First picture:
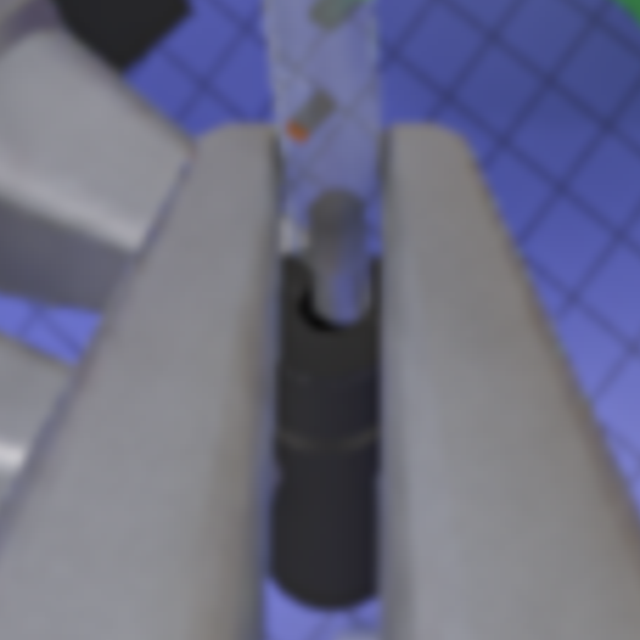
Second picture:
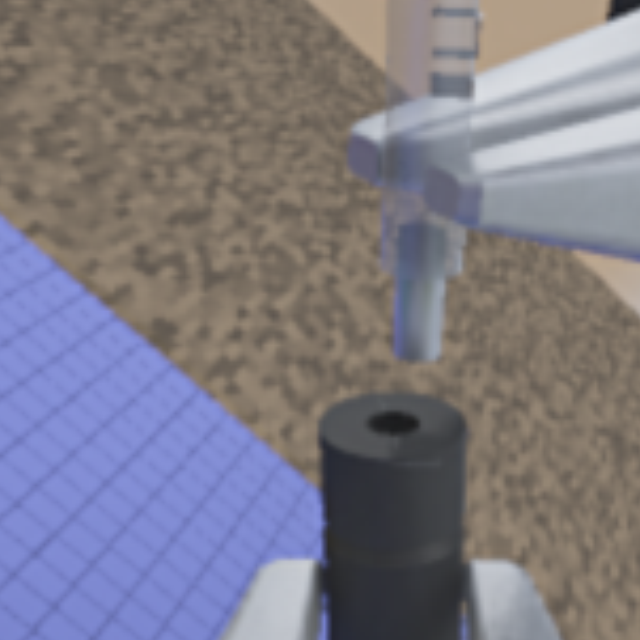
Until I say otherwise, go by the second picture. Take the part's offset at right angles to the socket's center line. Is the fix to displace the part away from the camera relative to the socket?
No
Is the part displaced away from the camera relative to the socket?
Yes
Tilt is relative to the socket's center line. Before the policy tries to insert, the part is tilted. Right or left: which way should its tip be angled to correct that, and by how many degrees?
Right, 2.3 degrees
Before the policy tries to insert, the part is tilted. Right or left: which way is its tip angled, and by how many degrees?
Left, 2.3 degrees
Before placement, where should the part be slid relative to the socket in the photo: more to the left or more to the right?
It should be slid more to the left.
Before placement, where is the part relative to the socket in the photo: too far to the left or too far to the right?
It's too far to the right.
